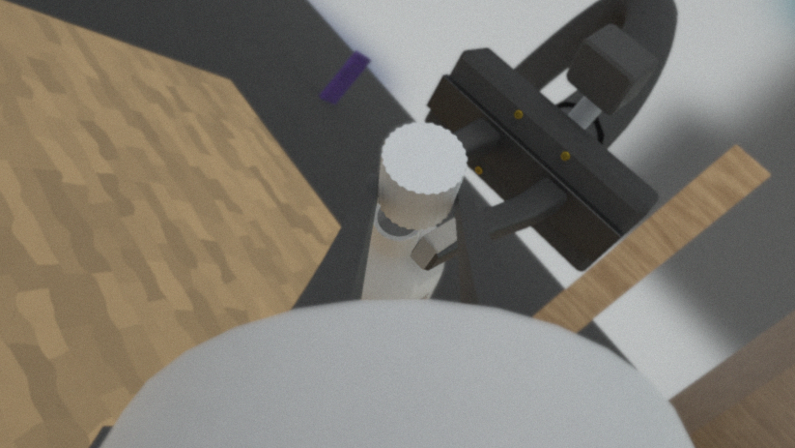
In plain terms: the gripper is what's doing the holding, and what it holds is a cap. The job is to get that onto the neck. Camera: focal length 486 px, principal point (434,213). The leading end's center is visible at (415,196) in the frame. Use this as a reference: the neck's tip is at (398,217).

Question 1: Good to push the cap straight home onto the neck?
No. Move the cap 4.2 mm to the left and 1.4 mm toward the viewer. Then guide it straight on.

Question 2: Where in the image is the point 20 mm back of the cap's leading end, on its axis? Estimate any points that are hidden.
(423,164)

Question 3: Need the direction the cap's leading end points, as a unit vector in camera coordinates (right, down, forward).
[-0.16, 0.46, 0.87]

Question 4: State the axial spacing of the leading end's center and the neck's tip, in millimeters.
15.8 mm

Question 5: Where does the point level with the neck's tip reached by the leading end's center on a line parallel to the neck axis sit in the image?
(410,216)

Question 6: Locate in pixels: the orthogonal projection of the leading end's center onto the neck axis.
(402,196)

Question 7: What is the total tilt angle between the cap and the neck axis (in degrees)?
0.3°
